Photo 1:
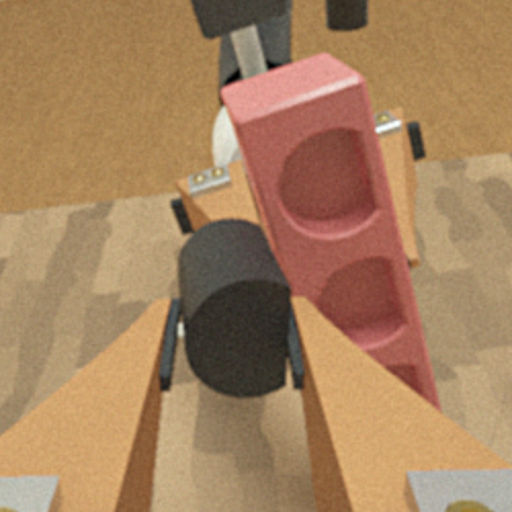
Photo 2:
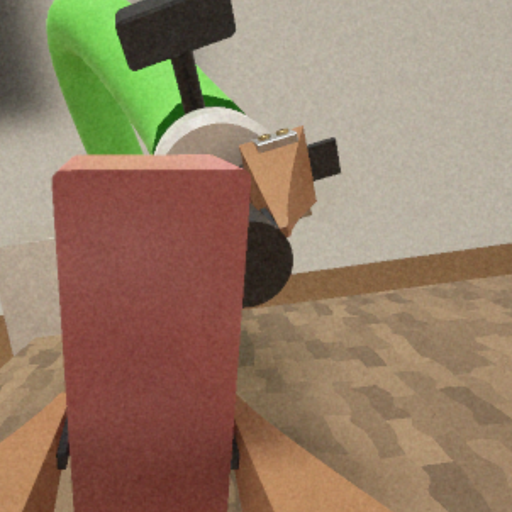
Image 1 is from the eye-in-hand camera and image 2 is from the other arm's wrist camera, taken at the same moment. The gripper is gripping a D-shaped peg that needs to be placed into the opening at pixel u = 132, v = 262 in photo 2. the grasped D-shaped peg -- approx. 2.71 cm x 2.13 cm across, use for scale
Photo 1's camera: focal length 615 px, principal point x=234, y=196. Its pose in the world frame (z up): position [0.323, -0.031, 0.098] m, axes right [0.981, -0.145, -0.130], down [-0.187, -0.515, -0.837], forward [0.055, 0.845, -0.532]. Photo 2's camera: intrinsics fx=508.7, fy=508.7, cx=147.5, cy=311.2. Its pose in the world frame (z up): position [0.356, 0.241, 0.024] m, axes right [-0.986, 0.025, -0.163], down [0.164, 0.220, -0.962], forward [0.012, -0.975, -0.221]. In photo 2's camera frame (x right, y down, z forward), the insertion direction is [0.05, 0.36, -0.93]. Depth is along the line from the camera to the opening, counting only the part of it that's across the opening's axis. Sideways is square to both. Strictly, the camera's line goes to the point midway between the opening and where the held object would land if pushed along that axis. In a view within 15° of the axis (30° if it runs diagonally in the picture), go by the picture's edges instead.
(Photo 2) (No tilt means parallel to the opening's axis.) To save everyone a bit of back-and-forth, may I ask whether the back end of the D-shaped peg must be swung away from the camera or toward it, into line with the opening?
Away
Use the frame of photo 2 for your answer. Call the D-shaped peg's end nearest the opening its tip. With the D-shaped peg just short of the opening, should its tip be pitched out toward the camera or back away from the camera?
Out toward the camera
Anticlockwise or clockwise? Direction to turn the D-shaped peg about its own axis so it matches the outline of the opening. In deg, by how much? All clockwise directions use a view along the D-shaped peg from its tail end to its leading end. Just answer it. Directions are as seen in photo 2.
19.8 degrees anticlockwise
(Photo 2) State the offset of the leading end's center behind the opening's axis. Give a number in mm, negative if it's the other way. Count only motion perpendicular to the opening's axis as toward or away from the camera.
20
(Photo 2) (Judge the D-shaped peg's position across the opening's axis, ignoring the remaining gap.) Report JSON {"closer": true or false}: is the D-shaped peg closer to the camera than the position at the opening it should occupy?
{"closer": false}
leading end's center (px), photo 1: x=229, y=267
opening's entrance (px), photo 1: x=335, y=185
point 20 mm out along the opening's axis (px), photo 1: x=358, y=215
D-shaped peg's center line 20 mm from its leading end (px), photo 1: x=240, y=303
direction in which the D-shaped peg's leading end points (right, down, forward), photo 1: [-0.13, -0.30, 0.95]
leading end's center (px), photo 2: x=248, y=266
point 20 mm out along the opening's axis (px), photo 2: x=131, y=243
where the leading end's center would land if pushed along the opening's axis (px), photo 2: x=259, y=280
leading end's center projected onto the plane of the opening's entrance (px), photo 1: x=223, y=243
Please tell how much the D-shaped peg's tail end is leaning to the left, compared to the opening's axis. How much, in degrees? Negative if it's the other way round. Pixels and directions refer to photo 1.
-2.3
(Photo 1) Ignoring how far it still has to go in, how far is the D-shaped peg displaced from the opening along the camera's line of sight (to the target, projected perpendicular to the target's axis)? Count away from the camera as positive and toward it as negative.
+2 mm
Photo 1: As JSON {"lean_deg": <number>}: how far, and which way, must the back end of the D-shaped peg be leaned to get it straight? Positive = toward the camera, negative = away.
{"lean_deg": -4.5}
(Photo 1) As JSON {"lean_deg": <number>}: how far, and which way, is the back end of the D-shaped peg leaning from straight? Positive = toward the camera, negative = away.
{"lean_deg": 4.5}
